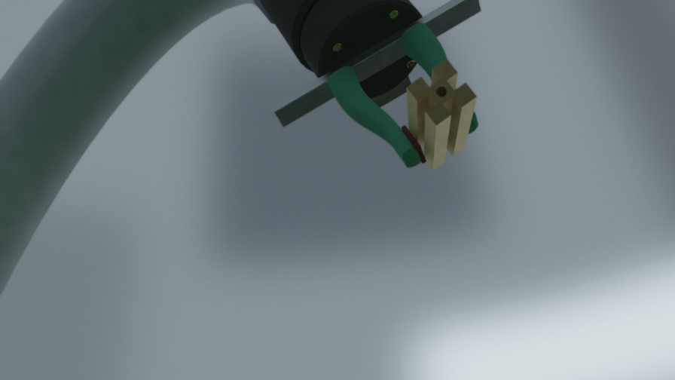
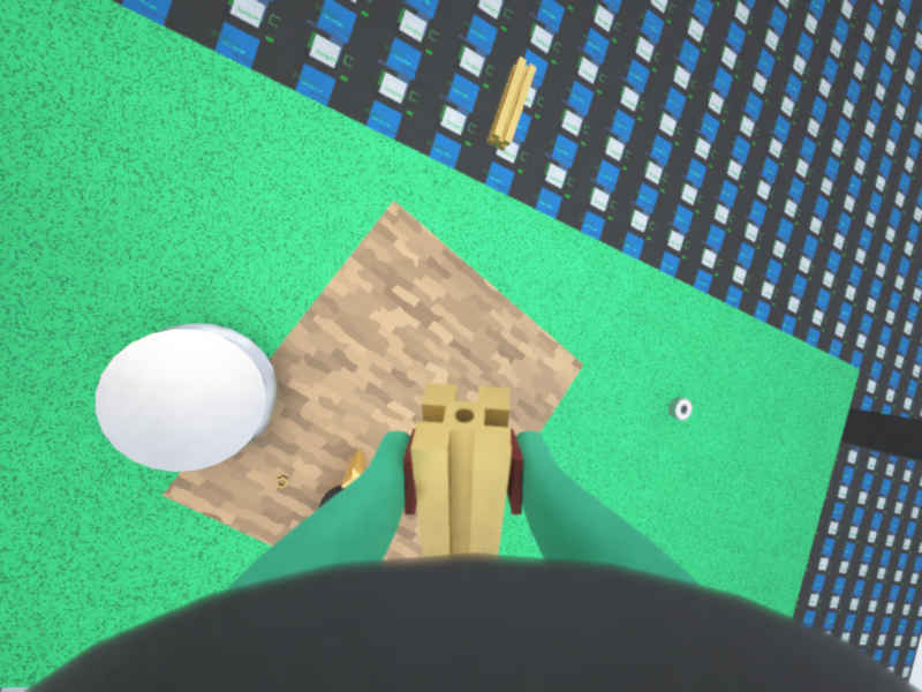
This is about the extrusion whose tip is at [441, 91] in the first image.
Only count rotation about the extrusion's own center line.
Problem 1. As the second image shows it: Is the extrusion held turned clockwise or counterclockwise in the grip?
Clockwise
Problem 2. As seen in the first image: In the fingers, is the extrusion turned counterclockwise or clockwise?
Counterclockwise
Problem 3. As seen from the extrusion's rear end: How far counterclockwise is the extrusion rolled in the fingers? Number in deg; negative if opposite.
-5
